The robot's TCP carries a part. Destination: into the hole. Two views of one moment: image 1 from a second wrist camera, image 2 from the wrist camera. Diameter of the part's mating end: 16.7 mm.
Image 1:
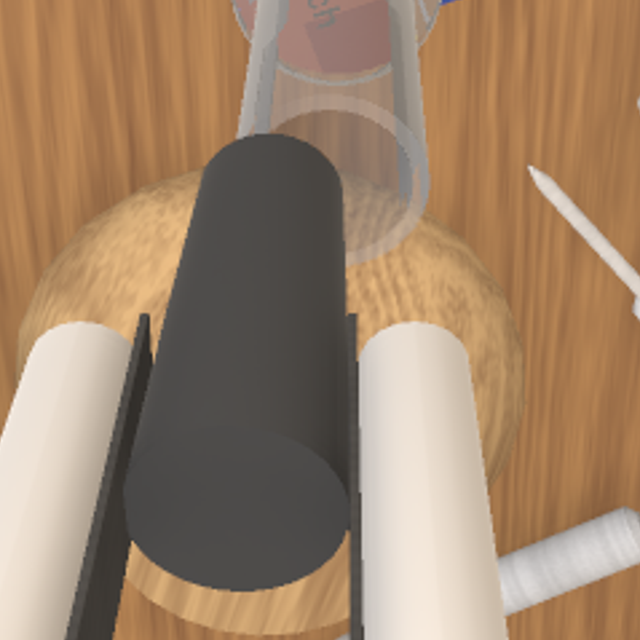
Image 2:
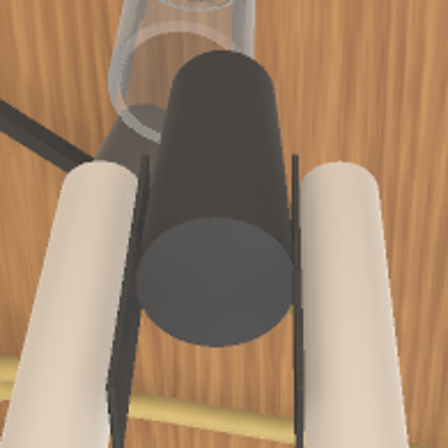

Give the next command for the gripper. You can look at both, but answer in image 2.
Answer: Tilt the part's back end 3° away from the camera, pivoting on its tip. Move the part 6.1 mm left. Then slide it straight in.
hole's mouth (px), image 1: (330, 183)
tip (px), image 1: (271, 195)
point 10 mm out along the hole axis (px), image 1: (328, 233)
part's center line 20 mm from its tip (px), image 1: (257, 313)
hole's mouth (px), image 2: (180, 85)
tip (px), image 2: (222, 97)
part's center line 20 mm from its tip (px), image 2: (220, 169)
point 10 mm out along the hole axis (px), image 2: (176, 121)
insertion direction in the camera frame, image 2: [-0.01, -0.52, 0.85]
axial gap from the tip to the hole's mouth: 2.9 mm
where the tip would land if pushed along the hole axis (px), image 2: (223, 87)
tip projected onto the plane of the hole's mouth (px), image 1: (272, 181)
